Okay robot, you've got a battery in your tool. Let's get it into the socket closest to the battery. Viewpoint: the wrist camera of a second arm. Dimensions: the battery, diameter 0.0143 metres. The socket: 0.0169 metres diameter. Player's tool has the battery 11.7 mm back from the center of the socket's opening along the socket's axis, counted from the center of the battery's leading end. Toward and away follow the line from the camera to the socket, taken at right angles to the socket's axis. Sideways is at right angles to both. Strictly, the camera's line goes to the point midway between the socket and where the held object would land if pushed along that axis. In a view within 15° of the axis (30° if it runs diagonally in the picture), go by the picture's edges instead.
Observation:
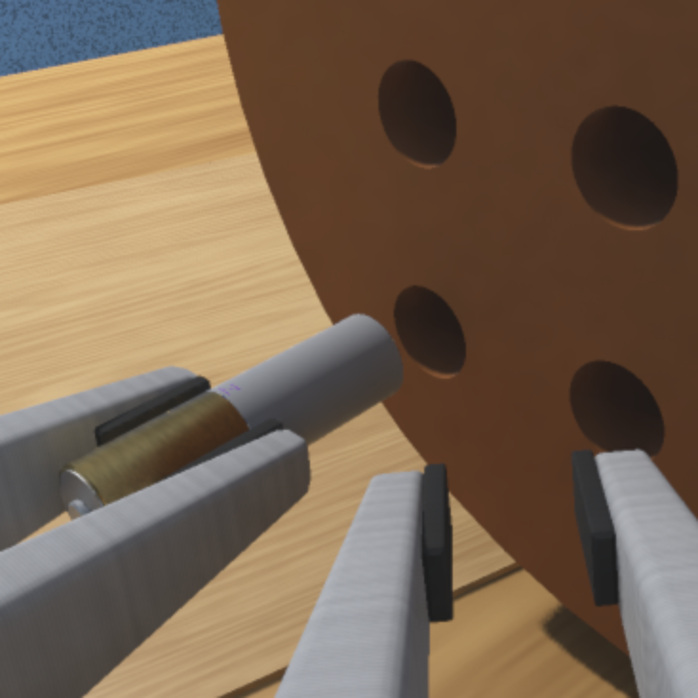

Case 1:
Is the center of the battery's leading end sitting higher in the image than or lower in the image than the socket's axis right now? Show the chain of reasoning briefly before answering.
Tip at [373, 354], socket at [429, 332]
Gap along the axis ≈ 11.7 mm
Pushed straight in, it lands at [424, 326]
Its miss has a component of 7.4 px up in the image
Scale that way ≈ 5.94 px/mm
Offset = 7.4 / 5.94 = 1.2 mm
Final answer: higher

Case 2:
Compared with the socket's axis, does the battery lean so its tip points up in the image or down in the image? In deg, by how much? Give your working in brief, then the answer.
Tip at [373, 354]
30 mm back along its center line: [217, 442]
If it were straight, that would be at [217, 440]
The difference has a component of 2.1 px down in the image
At about 7.09 px/mm, that's 2.1 / 7.09 = 0.3 mm
Its tail end leans asin(0.3 / 30) = 1° that way, so its tip points up in the image
Final answer: 1 degree up

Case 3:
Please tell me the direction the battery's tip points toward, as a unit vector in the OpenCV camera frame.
[0.64, -0.35, 0.68]

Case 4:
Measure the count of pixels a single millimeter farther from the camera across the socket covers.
3.6
